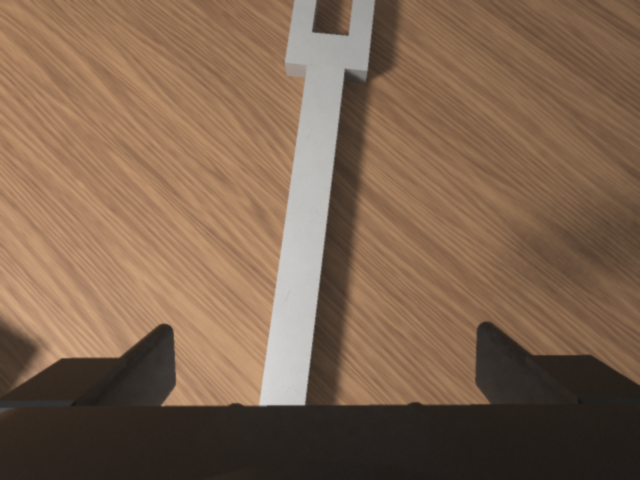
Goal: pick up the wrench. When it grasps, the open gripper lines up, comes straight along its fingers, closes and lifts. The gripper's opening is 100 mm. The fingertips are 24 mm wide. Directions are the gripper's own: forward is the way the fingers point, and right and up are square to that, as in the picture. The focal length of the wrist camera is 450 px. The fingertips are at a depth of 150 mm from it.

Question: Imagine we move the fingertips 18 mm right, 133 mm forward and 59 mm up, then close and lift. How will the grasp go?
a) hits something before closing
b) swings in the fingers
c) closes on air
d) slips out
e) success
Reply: e
